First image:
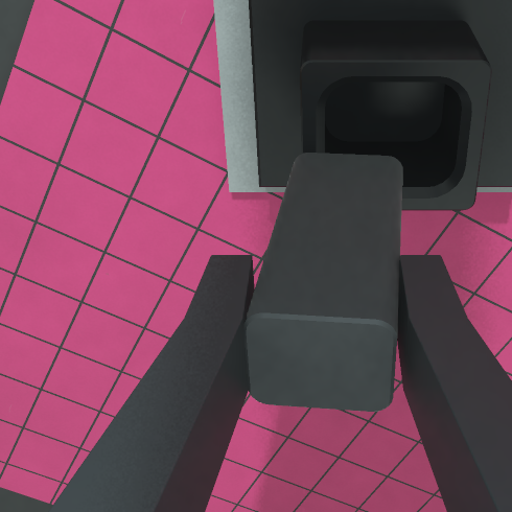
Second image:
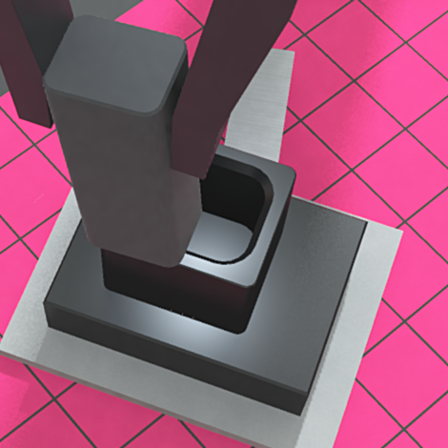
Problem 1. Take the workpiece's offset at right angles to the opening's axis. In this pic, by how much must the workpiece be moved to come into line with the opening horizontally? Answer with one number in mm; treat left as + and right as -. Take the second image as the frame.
-13.4 mm
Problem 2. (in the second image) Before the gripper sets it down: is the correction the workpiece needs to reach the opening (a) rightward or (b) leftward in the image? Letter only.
a
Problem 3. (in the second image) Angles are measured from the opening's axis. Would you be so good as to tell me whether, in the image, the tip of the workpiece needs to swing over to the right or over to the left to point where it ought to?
It needs to swing 5° over to the left.
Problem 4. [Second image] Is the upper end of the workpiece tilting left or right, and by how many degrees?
Left, 5 degrees
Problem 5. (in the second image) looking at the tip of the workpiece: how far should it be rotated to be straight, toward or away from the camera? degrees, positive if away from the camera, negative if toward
+2°
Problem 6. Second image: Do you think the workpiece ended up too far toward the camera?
Yes
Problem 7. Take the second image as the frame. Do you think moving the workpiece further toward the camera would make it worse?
Yes
